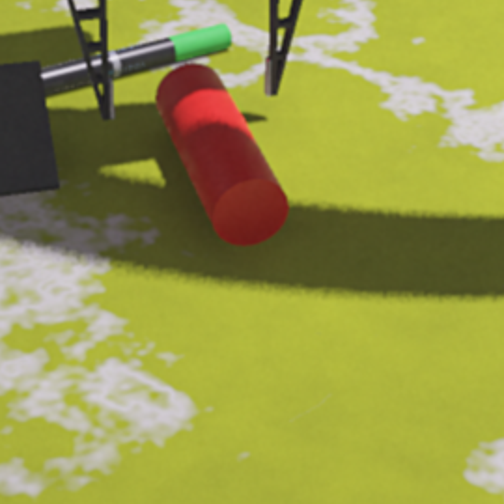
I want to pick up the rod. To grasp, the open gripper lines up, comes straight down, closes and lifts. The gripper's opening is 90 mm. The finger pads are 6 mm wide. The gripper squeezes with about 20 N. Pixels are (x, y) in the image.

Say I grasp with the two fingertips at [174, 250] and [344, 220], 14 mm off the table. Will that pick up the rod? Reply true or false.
false
